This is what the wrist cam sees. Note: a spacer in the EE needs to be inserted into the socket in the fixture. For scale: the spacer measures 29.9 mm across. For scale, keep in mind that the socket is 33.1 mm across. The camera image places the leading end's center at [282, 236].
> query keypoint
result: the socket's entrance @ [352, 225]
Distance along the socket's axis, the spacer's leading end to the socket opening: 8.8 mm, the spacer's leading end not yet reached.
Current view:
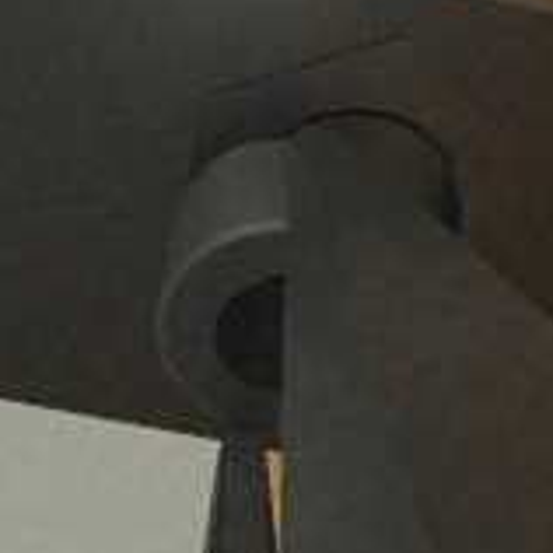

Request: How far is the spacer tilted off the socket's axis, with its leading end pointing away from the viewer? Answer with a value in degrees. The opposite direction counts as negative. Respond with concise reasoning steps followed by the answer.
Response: Leading end at [282, 236]
10 mm back along its center line: [283, 280]
If it were straight, that would be at [285, 271]
The difference has a component of 8.4 px away from the viewer
At about 7.22 px/mm, that's 8.4 / 7.22 = 1.2 mm
Its tail end leans asin(1.2 / 10) = 7° that way, so its leading end points toward the viewer
So: -7

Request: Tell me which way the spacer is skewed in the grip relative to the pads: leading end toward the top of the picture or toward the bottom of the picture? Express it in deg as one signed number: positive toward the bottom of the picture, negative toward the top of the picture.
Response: -7

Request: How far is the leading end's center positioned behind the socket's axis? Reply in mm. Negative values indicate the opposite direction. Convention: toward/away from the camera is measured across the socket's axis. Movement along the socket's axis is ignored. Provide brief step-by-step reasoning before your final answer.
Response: Leading end at [282, 236], socket at [352, 225]
Gap along the axis ≈ 8.8 mm
Pushed straight in, it lands at [279, 210]
Its miss has a component of 28.0 px toward the viewer
Scale that way ≈ 6.26 px/mm
Offset = 28.0 / 6.26 = 4.5 mm
So: -4.5

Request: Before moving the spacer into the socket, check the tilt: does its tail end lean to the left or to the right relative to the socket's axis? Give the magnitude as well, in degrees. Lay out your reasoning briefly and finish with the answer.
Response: Leading end at [282, 236]
10 mm back along its center line: [283, 280]
If it were straight, that would be at [285, 271]
The difference has a component of 3.8 px to the left
At about 7.92 px/mm, that's 3.8 / 7.92 = 0.5 mm
Its tail end leans asin(0.5 / 10) = 3° that way, so its leading end points to the right
So: left, 3°

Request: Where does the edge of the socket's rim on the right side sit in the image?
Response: [463, 205]

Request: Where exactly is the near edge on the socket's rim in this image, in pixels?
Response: [333, 121]

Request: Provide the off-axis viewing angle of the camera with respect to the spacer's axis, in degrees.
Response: 32°

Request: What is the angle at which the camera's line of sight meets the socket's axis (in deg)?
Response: 26°

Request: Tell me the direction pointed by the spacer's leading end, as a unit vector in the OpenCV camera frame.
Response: [0.02, -0.37, 0.93]

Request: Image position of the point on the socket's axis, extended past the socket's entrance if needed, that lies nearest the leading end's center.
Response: [360, 252]
